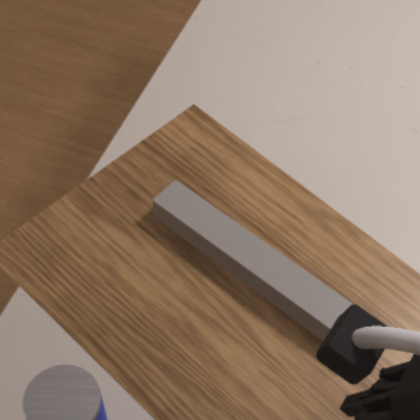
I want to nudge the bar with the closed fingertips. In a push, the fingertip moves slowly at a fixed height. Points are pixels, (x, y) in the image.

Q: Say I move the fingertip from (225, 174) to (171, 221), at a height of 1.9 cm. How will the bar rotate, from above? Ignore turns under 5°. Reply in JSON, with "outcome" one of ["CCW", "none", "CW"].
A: {"outcome": "CCW"}
